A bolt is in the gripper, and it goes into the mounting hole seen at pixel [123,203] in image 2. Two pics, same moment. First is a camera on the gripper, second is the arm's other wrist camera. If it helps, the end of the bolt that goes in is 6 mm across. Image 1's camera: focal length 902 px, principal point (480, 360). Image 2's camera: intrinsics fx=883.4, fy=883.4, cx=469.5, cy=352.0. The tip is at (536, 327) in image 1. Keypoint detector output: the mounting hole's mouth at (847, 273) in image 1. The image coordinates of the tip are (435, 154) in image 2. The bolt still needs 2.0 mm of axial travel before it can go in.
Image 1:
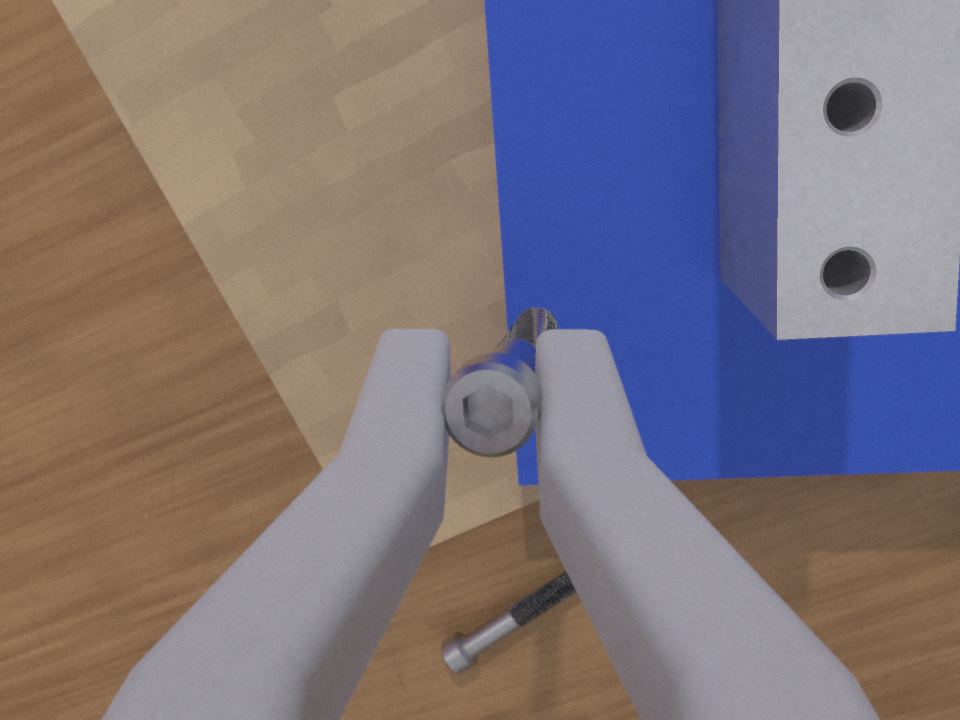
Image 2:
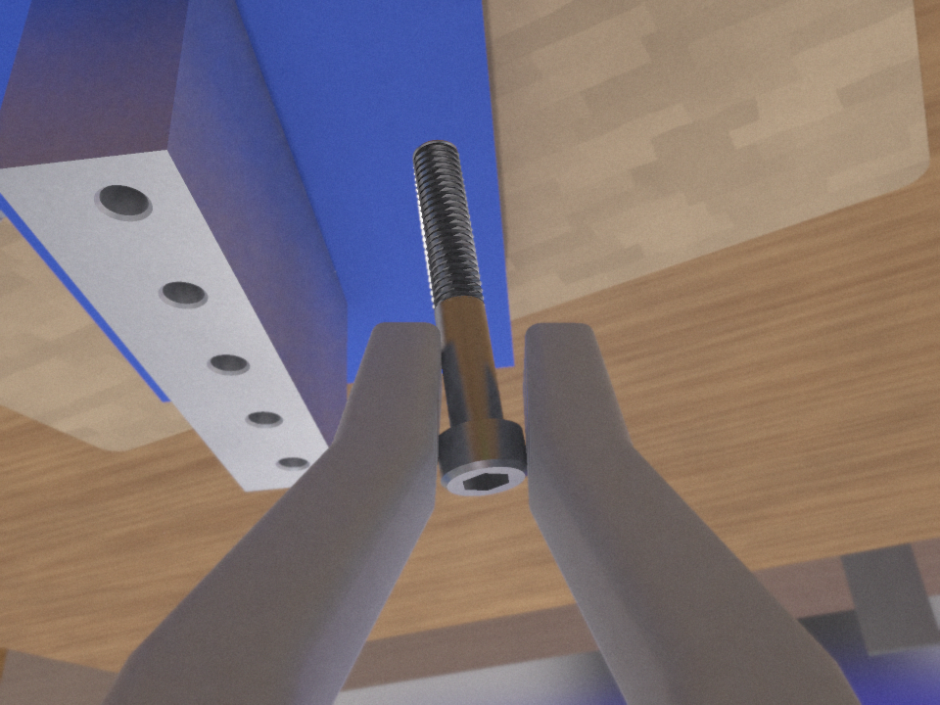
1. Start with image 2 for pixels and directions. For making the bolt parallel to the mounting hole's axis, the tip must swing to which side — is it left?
no

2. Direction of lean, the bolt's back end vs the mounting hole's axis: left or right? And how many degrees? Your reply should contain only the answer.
right, 4.5°

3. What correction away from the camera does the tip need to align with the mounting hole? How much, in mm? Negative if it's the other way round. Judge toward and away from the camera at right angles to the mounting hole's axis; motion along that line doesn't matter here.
18

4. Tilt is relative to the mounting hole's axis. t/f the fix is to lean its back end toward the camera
true

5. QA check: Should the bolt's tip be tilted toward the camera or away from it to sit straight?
The tip should be tilted 1.6° away from the camera.
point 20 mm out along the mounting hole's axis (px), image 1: (899, 303)
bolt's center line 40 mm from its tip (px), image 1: (494, 401)
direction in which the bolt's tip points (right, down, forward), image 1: [0.16, -0.22, 0.96]
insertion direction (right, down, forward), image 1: [0.09, -0.26, 0.96]
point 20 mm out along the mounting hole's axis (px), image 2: (101, 330)
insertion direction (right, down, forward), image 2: [-0.07, -0.86, 0.51]
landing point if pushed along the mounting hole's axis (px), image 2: (434, 143)
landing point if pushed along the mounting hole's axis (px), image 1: (537, 324)
